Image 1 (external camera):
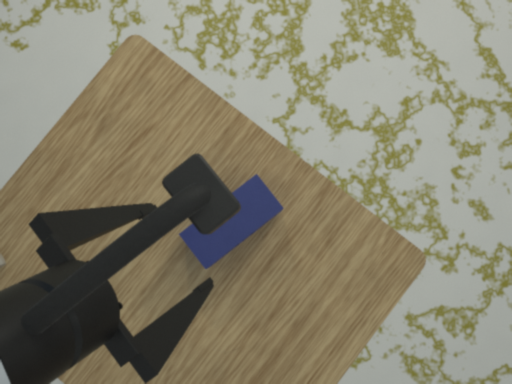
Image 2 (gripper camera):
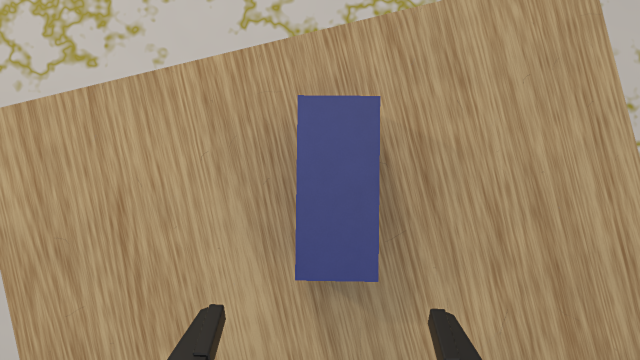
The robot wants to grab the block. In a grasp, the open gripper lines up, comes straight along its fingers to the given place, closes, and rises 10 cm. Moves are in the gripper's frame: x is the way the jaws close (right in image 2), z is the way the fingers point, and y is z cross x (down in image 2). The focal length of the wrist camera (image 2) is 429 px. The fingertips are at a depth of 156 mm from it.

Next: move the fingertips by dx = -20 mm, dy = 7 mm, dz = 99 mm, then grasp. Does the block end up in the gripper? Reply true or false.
false

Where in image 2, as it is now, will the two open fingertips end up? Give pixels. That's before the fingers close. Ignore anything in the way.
(230, 191) and (358, 193)

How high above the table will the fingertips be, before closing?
29 mm

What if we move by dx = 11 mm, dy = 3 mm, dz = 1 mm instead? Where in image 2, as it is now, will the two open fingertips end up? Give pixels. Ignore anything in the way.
(257, 317) and (457, 321)

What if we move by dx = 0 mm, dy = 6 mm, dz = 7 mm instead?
(230, 310) and (422, 314)
